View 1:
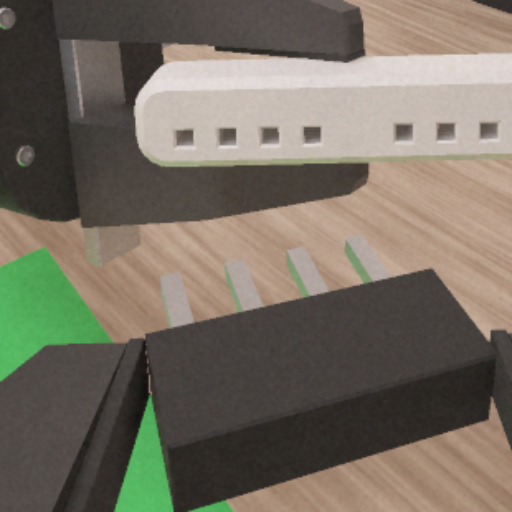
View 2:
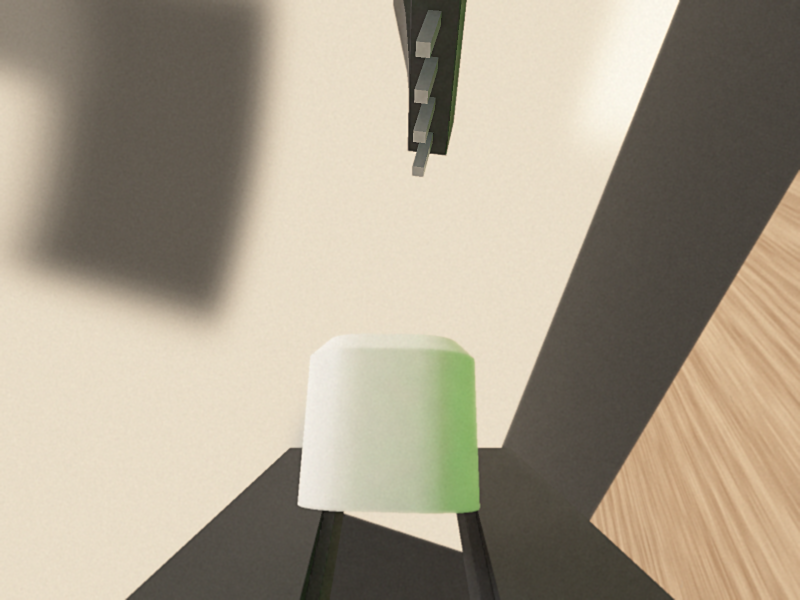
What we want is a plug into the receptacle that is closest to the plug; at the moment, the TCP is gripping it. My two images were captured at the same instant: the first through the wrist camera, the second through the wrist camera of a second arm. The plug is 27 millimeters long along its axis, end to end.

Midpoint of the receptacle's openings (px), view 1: (248,137)
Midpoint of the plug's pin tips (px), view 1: (265,262)
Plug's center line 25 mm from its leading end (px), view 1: (335,414)
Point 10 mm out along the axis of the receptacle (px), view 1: (244,156)
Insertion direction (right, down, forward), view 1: [-0.01, -0.24, 0.97]
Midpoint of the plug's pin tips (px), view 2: (420,117)
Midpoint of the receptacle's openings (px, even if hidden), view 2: (416,369)
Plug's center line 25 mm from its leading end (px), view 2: (439,54)
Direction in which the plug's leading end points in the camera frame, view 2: [-0.19, 0.78, -0.60]
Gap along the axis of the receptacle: 47.5 mm
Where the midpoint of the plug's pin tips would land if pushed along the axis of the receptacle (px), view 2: (417,376)
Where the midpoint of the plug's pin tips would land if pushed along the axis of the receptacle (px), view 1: (278,138)
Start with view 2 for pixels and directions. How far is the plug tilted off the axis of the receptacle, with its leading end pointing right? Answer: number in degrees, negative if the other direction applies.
-9
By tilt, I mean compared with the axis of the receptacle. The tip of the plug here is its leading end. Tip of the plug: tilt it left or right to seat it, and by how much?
Right by 9°
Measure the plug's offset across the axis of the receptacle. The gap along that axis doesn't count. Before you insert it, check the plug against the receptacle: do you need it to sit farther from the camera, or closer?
Closer
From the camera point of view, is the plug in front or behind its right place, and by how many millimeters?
Behind, 5.6 mm
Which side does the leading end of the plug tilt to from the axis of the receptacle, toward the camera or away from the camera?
Toward
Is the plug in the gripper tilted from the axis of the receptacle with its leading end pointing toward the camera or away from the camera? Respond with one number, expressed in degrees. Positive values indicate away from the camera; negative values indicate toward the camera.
-19
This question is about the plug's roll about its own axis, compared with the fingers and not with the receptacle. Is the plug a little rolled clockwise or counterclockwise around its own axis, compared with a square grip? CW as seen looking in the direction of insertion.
Clockwise
